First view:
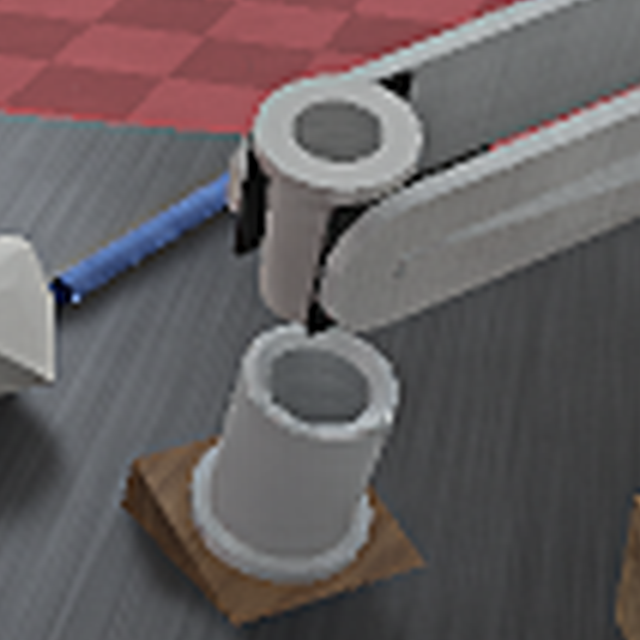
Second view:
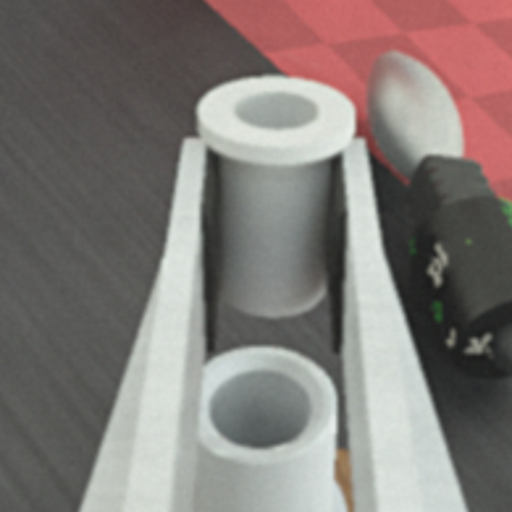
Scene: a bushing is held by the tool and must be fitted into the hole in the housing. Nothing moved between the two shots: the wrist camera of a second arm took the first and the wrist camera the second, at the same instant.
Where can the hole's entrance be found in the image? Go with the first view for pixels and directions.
[321, 378]
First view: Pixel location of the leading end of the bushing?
[315, 285]
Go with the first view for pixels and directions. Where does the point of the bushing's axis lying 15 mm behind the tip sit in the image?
[330, 184]
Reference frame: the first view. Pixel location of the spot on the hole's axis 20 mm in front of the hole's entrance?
[363, 248]
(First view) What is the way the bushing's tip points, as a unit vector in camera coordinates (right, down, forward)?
[-0.01, 0.63, 0.77]
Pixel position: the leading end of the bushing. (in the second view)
[272, 285]
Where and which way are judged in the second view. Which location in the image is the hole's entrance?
[260, 400]
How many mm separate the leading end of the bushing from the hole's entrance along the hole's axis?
15 mm
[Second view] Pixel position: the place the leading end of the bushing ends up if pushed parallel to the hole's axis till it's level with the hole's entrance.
[272, 375]
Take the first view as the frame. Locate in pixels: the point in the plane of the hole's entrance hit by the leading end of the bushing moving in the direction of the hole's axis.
[286, 380]
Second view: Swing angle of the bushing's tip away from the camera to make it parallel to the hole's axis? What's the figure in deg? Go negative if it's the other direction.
8
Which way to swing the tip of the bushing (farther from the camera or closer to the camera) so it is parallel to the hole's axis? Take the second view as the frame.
farther
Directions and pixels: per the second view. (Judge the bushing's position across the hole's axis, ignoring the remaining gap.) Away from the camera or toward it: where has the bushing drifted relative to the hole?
Away from it
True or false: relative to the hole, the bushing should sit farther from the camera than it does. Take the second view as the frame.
False
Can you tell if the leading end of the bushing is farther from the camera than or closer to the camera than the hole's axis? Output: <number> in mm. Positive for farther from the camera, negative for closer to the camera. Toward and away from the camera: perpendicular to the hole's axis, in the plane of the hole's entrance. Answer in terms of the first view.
-2
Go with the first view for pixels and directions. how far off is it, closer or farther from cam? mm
closer, 2 mm
